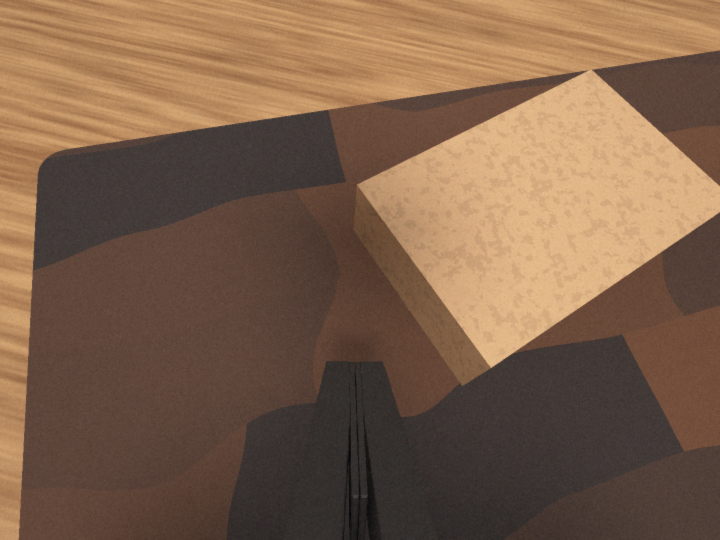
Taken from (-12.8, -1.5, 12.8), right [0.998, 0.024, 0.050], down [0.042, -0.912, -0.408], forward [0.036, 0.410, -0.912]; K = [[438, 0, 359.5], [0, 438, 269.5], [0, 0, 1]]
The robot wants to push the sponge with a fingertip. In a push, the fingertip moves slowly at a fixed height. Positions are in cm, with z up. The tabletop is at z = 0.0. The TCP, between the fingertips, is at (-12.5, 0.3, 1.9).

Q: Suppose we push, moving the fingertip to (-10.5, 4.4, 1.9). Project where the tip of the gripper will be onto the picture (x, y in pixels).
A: (427, 240)

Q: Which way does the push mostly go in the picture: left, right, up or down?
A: up

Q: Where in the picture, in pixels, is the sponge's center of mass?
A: (531, 216)

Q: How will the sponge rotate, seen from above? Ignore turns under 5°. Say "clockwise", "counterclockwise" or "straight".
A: clockwise

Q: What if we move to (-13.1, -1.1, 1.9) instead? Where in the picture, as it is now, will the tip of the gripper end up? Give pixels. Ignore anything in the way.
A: (325, 443)

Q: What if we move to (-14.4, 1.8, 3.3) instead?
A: (274, 305)

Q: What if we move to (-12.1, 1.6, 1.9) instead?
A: (370, 334)

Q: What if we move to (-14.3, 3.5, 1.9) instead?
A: (291, 262)

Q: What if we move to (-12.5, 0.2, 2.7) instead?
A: (355, 384)
